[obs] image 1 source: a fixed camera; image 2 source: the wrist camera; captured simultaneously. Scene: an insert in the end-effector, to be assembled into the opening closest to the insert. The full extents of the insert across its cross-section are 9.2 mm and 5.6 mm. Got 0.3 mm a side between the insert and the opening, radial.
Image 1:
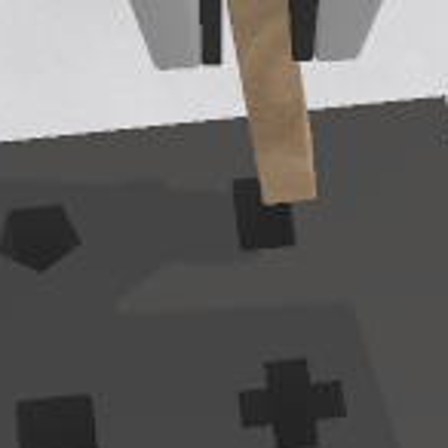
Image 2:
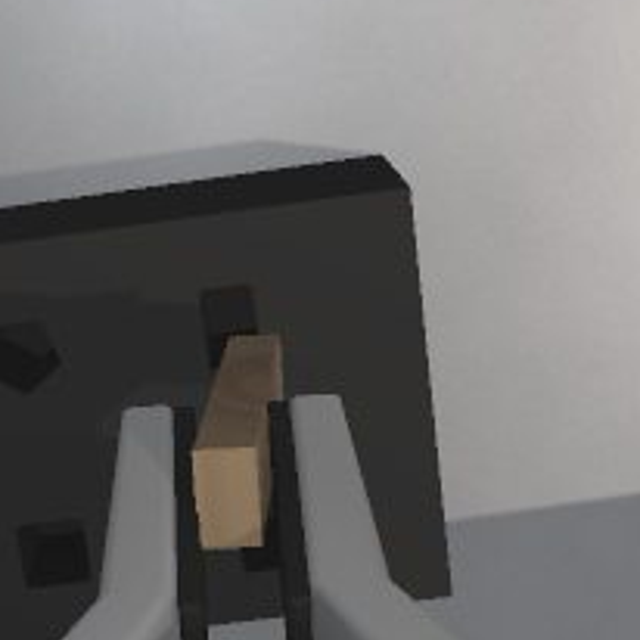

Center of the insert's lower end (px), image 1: (287, 166)
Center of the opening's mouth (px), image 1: (263, 212)
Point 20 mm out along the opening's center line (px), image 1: (261, 103)
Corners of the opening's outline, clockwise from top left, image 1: (230, 179), (286, 174), (297, 245), (240, 251)
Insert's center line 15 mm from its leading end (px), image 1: (272, 82)
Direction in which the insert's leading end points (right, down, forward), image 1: [0.09, 0.59, 0.80]
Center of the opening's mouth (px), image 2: (230, 327)
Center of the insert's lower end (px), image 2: (256, 375)
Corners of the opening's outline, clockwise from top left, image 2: (198, 290), (251, 283), (262, 364), (209, 371)
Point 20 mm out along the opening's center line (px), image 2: (233, 367)
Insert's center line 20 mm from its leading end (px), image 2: (244, 425)
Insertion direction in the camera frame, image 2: [0.04, -0.28, 0.96]
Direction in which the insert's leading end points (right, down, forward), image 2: [0.13, -0.29, 0.95]
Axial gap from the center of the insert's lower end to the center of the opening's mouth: 12 mm
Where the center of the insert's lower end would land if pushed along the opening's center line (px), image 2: (253, 350)
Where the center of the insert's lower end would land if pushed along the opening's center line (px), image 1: (287, 233)
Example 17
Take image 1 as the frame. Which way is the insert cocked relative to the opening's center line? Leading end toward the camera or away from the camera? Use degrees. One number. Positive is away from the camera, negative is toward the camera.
+1
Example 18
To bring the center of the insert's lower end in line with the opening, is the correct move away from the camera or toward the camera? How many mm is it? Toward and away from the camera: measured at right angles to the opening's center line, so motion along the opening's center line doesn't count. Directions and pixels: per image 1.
Away, 3 mm
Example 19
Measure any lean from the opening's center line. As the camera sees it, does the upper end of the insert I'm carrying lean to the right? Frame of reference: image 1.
No
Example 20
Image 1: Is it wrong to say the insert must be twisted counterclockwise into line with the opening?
No
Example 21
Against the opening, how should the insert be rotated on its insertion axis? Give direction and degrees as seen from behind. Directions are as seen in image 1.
Anticlockwise 4°
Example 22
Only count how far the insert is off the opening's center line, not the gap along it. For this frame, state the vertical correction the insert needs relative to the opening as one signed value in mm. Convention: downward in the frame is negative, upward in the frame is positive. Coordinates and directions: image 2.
+3 mm
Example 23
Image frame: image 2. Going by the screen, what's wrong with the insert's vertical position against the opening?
It's low
